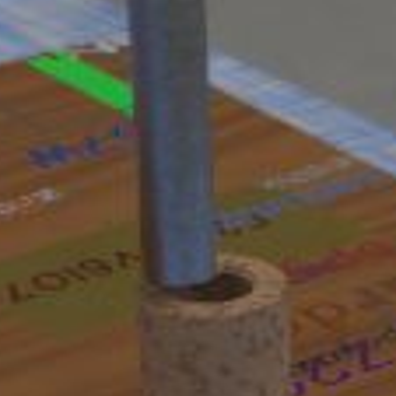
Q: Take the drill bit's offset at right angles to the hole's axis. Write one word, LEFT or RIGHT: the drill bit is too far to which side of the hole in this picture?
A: LEFT
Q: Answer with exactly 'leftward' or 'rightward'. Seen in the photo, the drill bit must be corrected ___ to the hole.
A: rightward
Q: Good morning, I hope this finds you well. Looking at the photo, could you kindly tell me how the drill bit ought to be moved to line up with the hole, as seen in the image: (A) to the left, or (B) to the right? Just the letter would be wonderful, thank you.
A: B
